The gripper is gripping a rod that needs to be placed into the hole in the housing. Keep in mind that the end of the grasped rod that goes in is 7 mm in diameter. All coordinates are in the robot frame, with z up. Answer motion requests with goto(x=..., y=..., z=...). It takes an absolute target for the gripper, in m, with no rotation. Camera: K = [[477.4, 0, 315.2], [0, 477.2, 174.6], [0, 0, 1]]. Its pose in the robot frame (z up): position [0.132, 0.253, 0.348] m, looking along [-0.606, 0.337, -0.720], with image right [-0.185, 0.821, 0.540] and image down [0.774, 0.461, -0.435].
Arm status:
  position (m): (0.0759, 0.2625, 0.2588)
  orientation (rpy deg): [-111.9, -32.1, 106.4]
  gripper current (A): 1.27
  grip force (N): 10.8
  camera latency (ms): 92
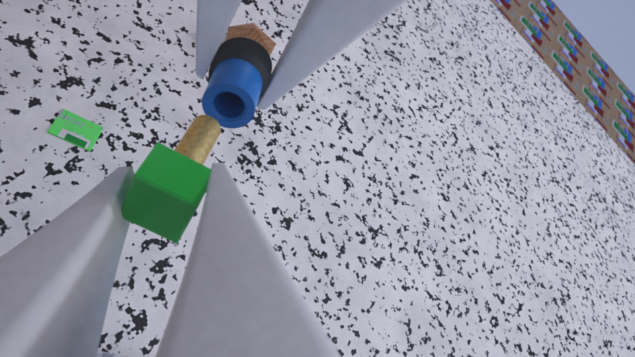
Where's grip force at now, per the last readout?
10.8 N
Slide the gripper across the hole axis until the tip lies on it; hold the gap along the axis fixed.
goto(x=0.0753, y=0.2652, z=0.2613)
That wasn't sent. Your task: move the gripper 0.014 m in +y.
goto(x=0.0759, y=0.2765, z=0.2588)
